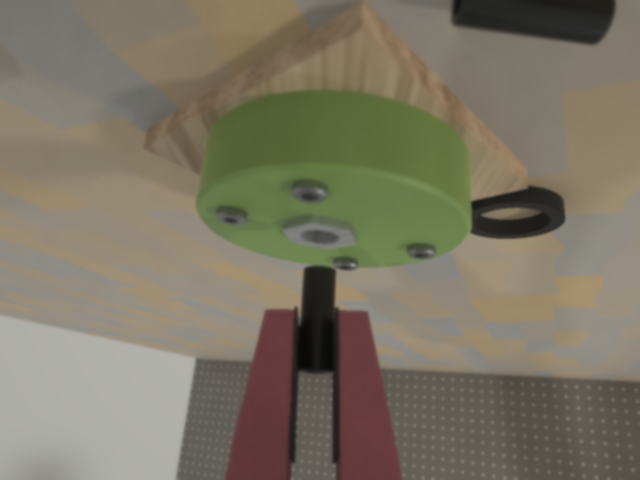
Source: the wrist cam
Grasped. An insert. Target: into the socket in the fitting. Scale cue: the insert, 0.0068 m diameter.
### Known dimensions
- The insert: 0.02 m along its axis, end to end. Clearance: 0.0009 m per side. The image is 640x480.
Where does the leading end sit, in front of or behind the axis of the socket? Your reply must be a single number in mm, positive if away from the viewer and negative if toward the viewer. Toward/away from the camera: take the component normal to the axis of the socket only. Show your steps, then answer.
Leading end at (319, 270), socket at (319, 237)
Gap along the axis ≈ 8.5 mm
Pushed straight in, it lands at (323, 231)
Its miss has a component of 6.2 px toward the viewer
Scale that way ≈ 1.58 px/mm
Offset = 6.2 / 1.58 = 3.9 mm
Answer: -3.9
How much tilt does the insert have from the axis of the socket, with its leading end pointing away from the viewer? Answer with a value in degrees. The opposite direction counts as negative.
1
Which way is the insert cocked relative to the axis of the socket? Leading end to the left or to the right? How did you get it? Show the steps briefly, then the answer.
Leading end at (319, 270)
20 mm back along its center line: (314, 371)
If it were straight, that would be at (310, 371)
The difference has a component of 3.8 px to the right
At about 5.25 px/mm, that's 3.8 / 5.25 = 0.7 mm
Its rear end leans asin(0.7 / 20) = 2° that way, so its leading end points to the left
Answer: left
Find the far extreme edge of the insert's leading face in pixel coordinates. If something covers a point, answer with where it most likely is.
(319, 275)
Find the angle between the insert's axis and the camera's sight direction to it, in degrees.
73
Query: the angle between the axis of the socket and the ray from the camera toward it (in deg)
71
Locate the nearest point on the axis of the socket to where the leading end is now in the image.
(316, 275)
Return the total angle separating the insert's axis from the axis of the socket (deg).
2
